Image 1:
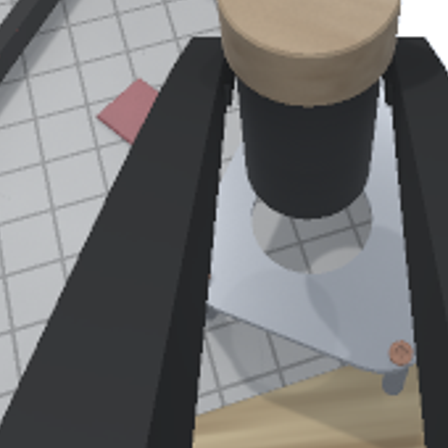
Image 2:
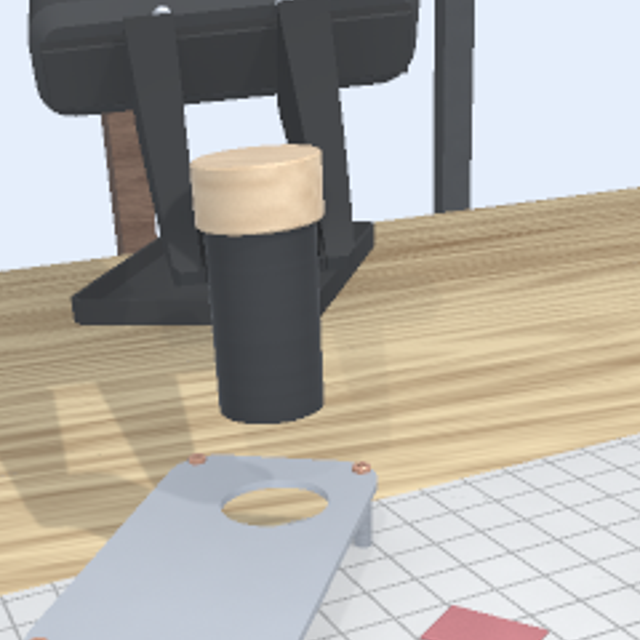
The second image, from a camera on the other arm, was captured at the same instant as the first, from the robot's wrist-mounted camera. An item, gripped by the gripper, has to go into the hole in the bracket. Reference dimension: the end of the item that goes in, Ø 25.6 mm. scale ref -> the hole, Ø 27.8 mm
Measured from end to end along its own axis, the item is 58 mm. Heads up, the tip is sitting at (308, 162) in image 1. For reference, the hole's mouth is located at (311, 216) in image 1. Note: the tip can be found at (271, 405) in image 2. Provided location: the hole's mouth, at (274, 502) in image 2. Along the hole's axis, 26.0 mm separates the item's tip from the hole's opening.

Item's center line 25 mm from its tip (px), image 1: (308, 96)
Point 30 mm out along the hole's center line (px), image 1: (312, 151)
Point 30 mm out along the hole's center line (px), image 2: (267, 390)
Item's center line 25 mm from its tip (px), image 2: (265, 304)
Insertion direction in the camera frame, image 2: [0.10, 0.88, 0.47]
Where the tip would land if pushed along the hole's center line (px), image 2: (277, 501)
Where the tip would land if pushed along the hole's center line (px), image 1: (307, 217)
